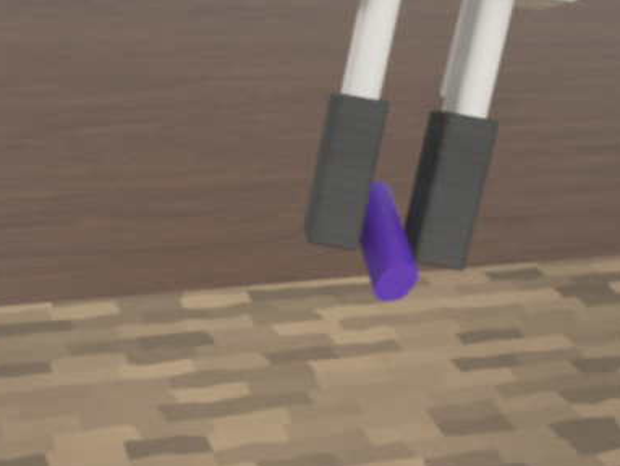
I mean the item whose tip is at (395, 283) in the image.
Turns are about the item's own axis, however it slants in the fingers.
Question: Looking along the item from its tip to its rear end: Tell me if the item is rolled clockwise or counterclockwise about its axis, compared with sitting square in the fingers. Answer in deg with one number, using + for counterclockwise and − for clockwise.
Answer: -12
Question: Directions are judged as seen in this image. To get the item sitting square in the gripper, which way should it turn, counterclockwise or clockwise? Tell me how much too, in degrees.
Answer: counterclockwise, 12 degrees
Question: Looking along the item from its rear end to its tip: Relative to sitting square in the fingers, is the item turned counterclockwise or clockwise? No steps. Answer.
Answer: counterclockwise
